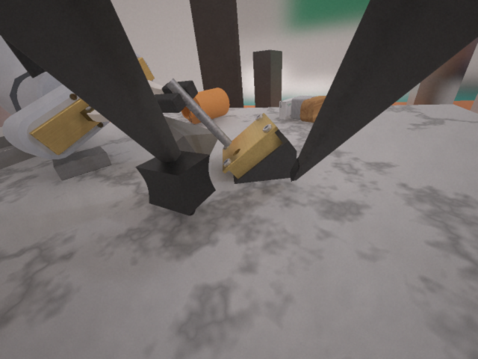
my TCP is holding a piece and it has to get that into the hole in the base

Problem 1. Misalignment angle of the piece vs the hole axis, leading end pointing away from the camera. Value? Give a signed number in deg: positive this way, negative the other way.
2
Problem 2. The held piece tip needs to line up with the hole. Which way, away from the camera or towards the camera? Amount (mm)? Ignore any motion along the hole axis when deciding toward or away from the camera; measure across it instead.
Hard to tell from this view: probably between 9 mm towards and 1 mm away. I'd look again from closer, or from another side.
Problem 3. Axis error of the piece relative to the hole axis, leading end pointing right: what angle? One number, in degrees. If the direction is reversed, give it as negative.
0
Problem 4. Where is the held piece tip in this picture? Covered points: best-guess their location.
[228, 144]
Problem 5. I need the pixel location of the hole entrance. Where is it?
[236, 152]
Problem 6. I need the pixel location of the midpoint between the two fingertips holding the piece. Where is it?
[186, 96]
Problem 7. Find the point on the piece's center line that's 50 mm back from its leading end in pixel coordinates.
[176, 88]
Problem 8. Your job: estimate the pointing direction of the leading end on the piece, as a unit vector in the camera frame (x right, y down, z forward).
[0.65, 0.63, 0.43]
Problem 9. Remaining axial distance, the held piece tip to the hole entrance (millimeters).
8 mm
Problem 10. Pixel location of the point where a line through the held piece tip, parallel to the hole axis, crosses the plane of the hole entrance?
[235, 151]
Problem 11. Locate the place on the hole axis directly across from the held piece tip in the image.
[229, 144]
